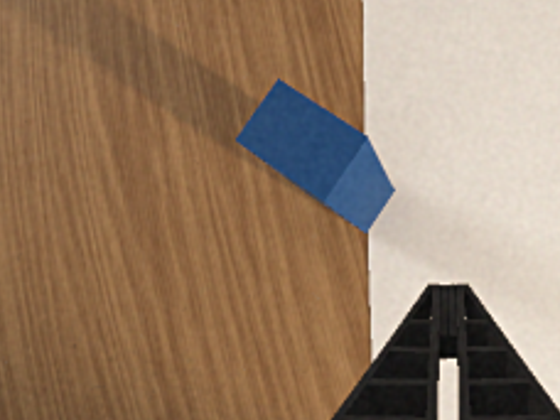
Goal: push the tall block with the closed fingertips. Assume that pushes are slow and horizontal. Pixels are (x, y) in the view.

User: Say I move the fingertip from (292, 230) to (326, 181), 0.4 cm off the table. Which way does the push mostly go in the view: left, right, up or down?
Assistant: up

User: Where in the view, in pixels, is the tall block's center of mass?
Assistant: (329, 170)

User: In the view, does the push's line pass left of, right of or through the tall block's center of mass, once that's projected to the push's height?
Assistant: Left of it

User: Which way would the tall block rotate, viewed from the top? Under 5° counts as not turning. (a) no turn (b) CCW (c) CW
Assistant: c
